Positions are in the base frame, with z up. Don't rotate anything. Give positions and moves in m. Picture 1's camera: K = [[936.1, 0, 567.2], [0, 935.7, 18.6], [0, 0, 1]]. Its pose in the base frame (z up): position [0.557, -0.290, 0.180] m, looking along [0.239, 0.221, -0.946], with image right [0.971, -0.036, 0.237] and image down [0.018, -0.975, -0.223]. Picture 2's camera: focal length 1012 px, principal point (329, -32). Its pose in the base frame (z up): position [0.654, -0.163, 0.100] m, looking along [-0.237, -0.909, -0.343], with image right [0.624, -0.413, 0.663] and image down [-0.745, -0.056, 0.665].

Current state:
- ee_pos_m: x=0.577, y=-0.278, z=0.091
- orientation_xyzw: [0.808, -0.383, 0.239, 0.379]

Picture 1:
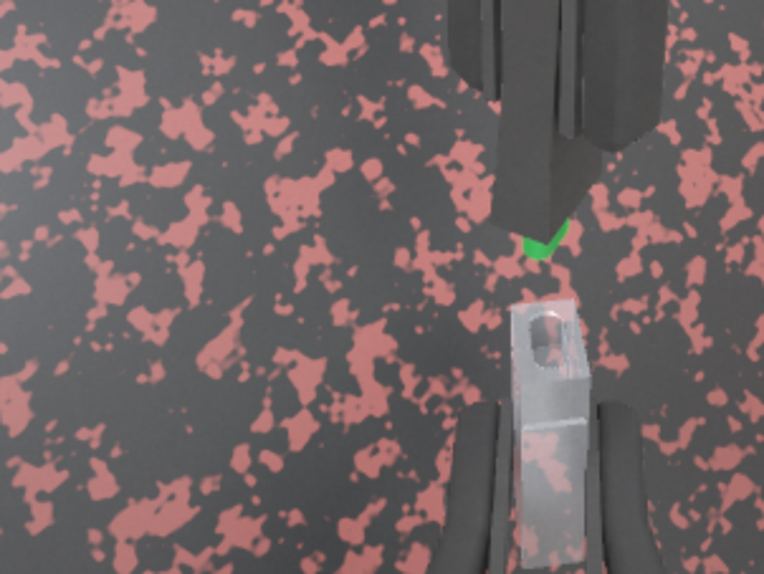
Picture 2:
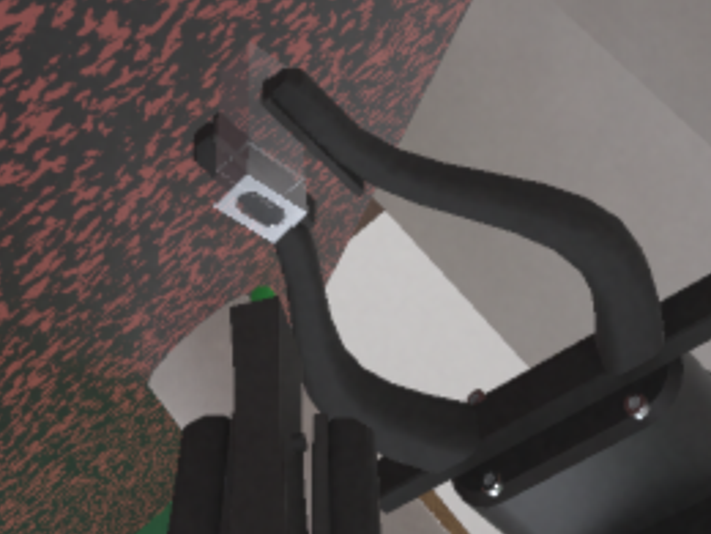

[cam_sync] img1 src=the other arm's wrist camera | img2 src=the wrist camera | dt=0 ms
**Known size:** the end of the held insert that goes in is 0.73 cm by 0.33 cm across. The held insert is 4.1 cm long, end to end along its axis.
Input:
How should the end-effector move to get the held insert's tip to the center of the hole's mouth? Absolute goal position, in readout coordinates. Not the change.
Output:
x=0.580, y=-0.290, z=0.078
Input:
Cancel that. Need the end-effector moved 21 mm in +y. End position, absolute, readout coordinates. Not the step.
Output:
x=0.577, y=-0.257, z=0.091
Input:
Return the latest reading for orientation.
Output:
[0.808, -0.383, 0.239, 0.379]
